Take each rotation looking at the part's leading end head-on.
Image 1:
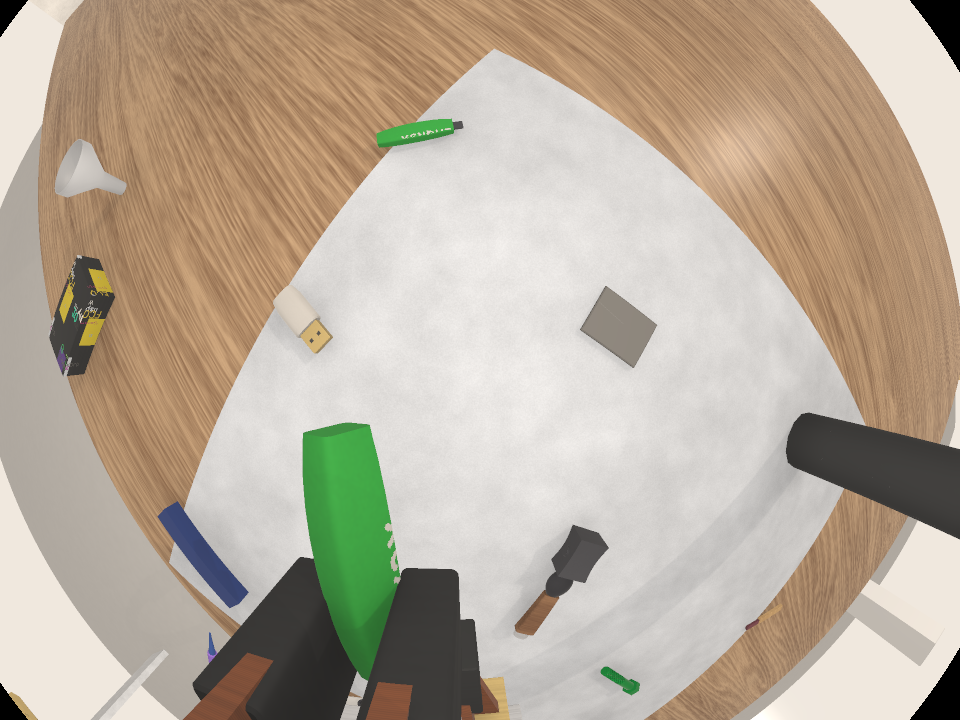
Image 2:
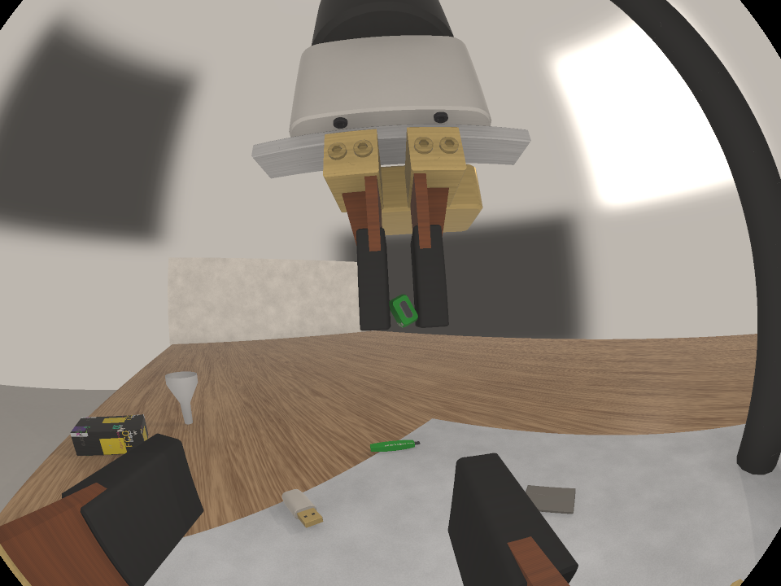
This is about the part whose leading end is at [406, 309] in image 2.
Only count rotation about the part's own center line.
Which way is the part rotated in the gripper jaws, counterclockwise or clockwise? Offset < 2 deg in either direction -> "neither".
Counterclockwise
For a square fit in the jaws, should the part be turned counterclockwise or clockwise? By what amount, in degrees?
26 deg clockwise
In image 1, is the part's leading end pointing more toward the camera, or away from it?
Away
